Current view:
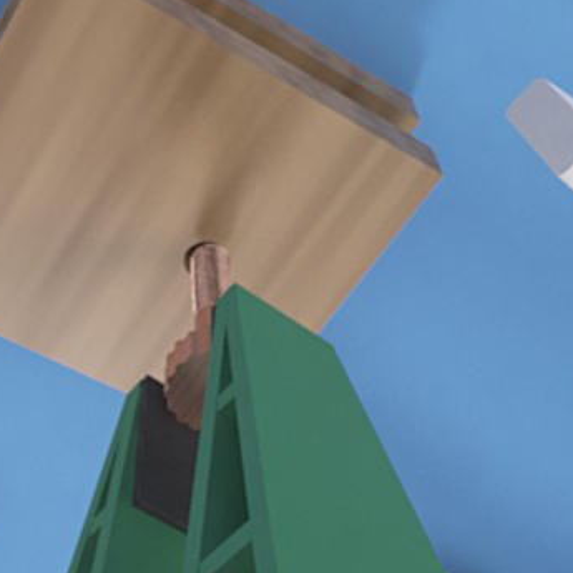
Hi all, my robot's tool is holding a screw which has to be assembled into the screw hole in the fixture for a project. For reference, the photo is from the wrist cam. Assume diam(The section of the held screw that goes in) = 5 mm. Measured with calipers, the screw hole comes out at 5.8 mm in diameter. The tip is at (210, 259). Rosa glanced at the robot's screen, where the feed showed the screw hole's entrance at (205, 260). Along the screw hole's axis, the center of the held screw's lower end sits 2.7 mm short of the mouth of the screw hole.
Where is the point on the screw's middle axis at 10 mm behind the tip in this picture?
(213, 303)

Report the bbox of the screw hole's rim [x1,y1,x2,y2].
[183, 241, 227, 279]

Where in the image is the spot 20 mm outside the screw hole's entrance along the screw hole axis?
(209, 349)

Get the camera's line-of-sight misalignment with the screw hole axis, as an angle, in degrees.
31.2 deg

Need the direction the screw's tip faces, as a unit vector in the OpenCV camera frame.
[-0.04, -0.58, 0.81]

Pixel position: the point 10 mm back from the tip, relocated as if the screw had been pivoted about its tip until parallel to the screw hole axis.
(213, 302)

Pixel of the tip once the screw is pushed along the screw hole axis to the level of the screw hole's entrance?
(210, 249)

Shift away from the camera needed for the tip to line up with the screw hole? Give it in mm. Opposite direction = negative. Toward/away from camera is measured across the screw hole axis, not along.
1.7

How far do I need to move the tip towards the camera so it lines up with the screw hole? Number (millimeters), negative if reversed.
-1.7

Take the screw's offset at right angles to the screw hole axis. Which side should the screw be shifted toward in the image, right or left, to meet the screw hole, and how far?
Left, 0.7 mm

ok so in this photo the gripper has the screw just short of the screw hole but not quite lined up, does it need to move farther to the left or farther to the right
farther to the left

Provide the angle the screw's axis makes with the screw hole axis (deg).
0.7 deg
